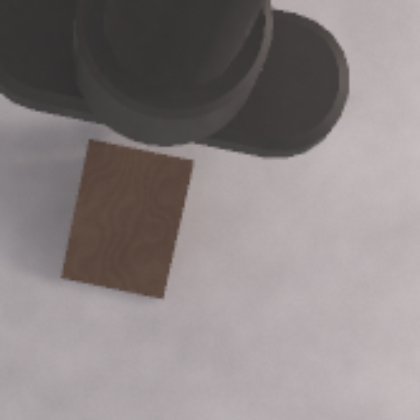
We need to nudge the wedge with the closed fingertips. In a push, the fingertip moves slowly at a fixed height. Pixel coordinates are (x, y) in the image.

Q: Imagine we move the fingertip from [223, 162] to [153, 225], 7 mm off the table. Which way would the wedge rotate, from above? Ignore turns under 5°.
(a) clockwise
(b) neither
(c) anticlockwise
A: a
